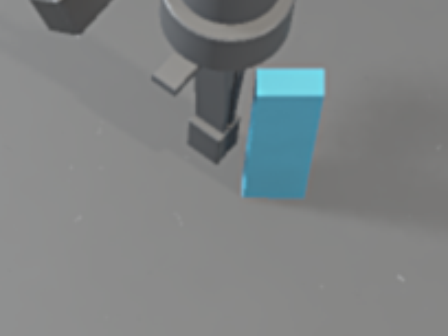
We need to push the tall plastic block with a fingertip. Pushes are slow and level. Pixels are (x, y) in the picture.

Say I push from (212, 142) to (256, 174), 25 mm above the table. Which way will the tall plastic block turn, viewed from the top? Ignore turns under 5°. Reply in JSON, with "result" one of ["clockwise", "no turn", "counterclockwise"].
{"result": "counterclockwise"}
